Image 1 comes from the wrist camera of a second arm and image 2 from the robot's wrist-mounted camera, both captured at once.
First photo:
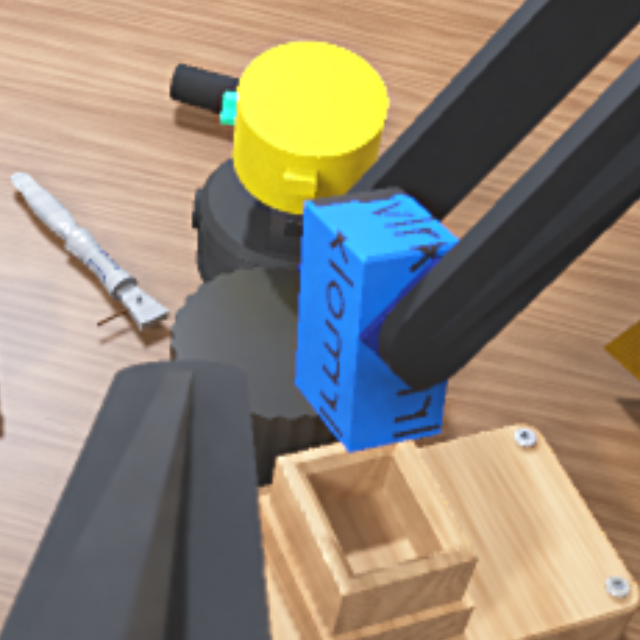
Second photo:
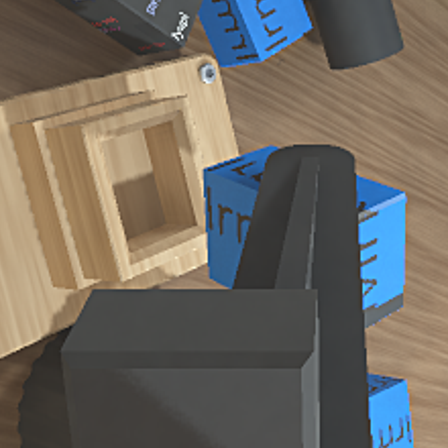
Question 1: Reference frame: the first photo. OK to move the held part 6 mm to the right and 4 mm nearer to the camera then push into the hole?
Not yet. Tilt the held part's back end 7° to the right and 15° nearer to the camera, pivoting on its tip. Then make that move, and push it straight in.
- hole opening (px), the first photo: (375, 506)
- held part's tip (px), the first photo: (365, 411)
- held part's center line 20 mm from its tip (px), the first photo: (374, 313)
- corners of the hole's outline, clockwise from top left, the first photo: (307, 469), (393, 447), (446, 544), (356, 568)
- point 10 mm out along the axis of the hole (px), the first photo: (384, 474)
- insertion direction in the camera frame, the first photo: [-0.07, 0.58, 0.81]
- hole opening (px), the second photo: (156, 185)
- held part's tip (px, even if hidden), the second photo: (238, 209)
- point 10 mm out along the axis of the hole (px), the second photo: (184, 184)
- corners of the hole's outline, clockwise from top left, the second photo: (105, 141), (177, 119), (202, 225), (134, 253)
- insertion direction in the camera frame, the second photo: [-0.73, 0.04, 0.68]
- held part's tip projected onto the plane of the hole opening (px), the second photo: (174, 209)
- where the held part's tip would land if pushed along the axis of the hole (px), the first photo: (348, 484)
